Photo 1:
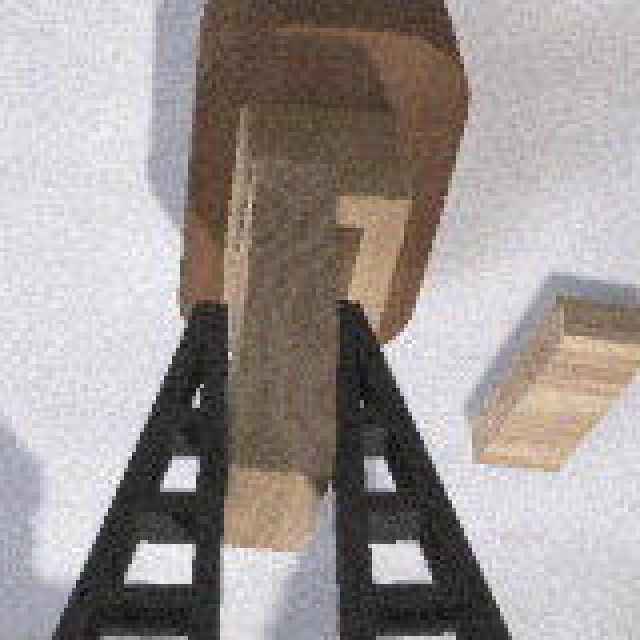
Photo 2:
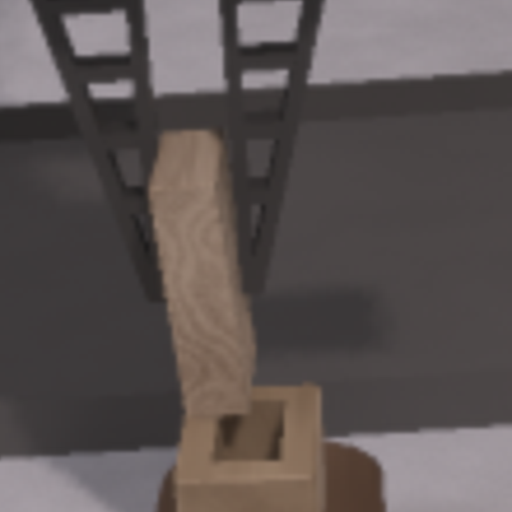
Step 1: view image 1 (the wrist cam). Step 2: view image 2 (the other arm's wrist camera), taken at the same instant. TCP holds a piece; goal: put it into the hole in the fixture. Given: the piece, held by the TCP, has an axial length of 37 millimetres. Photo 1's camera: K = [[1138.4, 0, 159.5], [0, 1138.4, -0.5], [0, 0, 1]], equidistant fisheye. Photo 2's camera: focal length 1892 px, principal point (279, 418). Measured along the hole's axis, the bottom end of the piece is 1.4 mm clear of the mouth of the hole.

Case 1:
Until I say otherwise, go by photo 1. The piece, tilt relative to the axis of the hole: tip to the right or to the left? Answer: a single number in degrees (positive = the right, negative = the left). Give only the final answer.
3
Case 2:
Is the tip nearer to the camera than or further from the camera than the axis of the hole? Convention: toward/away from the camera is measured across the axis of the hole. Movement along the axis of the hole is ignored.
nearer
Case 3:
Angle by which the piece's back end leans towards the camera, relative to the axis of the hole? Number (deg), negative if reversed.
-6
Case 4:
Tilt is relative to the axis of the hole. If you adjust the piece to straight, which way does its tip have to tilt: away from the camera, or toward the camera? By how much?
Away from the camera, 6 degrees
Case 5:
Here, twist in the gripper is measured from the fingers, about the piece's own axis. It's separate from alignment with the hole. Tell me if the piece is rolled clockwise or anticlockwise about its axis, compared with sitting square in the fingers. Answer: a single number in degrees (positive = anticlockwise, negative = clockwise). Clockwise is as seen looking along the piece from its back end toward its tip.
-6
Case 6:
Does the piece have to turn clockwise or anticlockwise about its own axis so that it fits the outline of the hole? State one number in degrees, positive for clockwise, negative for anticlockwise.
-1
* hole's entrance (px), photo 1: (311, 278)
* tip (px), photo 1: (286, 212)
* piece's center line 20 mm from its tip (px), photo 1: (278, 360)
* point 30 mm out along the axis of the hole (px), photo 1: (320, 488)
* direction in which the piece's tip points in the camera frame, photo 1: [0.11, -0.62, 0.78]
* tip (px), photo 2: (222, 384)
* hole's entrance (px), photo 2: (249, 430)
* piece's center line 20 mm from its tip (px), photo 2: (204, 266)
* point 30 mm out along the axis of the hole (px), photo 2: (233, 234)
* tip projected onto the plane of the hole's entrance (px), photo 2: (223, 393)
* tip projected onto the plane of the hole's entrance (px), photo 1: (285, 203)
